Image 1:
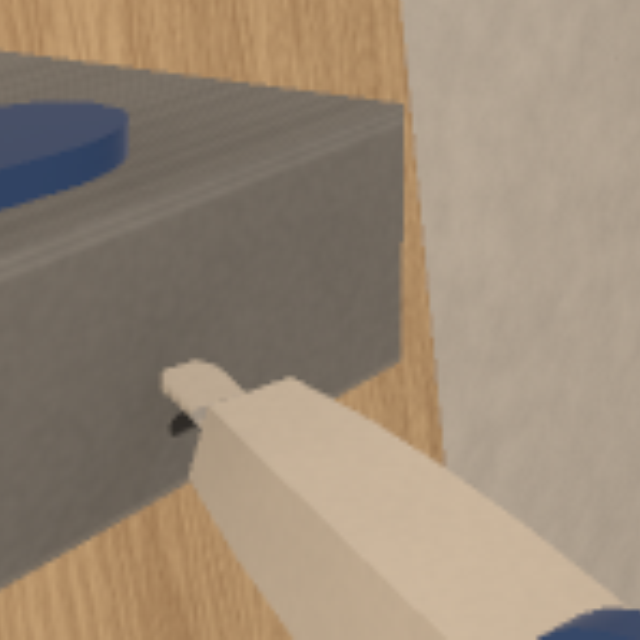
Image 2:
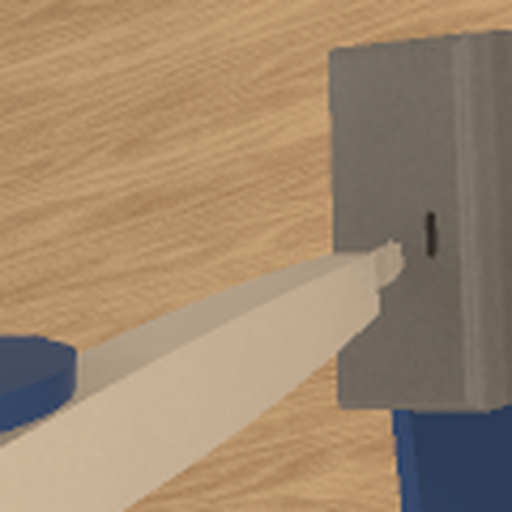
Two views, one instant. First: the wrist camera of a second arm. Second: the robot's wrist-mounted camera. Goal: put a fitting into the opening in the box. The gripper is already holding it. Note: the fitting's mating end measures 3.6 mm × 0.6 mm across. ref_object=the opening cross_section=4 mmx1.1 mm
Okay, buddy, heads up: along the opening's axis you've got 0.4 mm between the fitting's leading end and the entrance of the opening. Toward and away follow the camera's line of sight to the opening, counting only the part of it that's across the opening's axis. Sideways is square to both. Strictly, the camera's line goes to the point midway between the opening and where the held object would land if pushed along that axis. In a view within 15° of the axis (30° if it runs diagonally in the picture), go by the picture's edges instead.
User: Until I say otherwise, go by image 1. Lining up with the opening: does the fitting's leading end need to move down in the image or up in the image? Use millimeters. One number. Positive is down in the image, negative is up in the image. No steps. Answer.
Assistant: +2.2

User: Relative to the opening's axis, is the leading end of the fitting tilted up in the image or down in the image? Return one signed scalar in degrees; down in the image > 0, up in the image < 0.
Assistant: -19

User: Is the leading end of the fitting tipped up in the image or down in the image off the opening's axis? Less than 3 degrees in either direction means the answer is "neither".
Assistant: up

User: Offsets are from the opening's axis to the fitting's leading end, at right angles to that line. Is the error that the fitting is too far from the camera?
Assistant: No

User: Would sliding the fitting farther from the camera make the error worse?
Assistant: No

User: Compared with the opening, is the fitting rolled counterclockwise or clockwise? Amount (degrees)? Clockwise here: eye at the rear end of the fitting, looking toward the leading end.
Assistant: clockwise, 4 degrees
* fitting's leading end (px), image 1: x=179, y=368
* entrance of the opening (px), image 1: x=200, y=413
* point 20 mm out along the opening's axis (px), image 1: x=450, y=468
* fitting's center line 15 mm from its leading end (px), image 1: x=318, y=498
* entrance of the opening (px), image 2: x=431, y=234
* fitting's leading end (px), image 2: x=400, y=256
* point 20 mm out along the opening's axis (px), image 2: x=227, y=273
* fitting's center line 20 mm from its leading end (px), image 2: x=252, y=341
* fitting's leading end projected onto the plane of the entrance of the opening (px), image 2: x=403, y=255
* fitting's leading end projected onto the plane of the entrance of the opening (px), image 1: x=174, y=367

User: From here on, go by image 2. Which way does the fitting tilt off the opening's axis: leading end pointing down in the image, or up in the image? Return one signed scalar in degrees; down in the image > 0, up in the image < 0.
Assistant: -12

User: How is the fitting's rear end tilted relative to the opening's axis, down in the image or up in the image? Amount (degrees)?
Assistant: down, 12 degrees

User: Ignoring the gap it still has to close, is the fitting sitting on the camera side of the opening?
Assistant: No

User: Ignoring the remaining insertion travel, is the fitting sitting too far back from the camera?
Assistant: Yes.
